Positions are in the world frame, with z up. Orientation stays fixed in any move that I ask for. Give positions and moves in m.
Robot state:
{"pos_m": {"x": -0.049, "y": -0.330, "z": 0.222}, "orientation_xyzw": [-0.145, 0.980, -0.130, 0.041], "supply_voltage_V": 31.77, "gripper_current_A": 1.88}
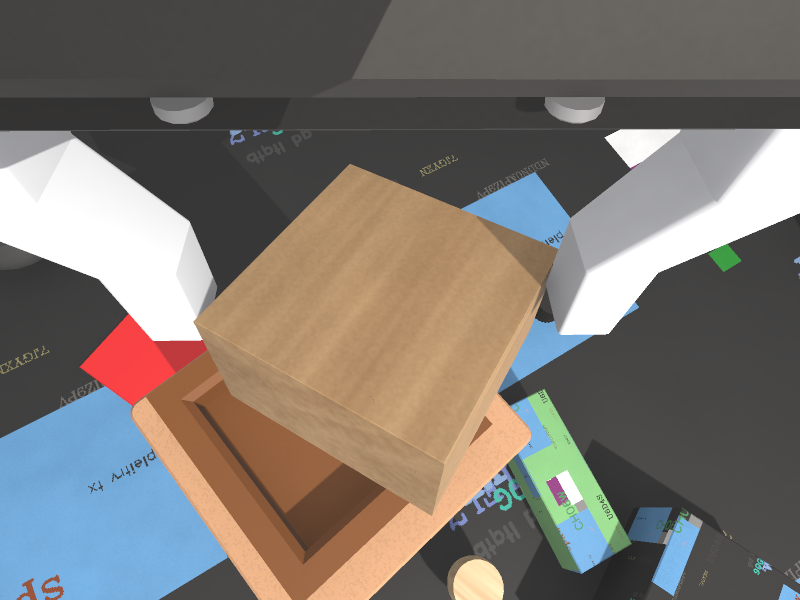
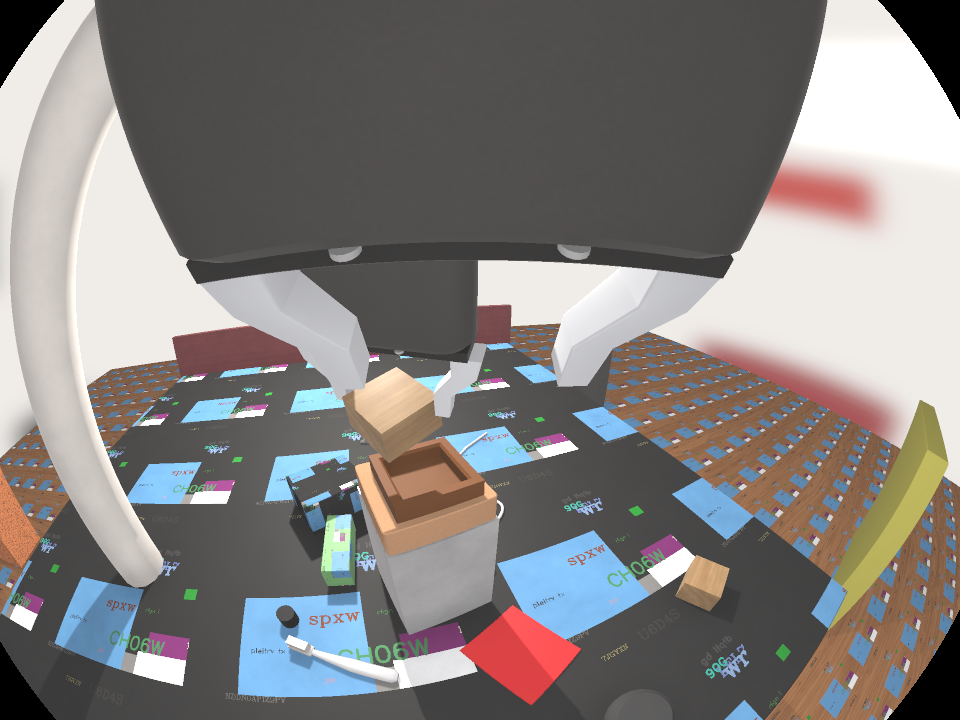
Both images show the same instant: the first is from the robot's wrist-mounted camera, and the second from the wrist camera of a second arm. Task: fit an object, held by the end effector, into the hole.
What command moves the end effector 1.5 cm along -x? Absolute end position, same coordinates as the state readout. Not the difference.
{"x": -0.064, "y": -0.330, "z": 0.222}
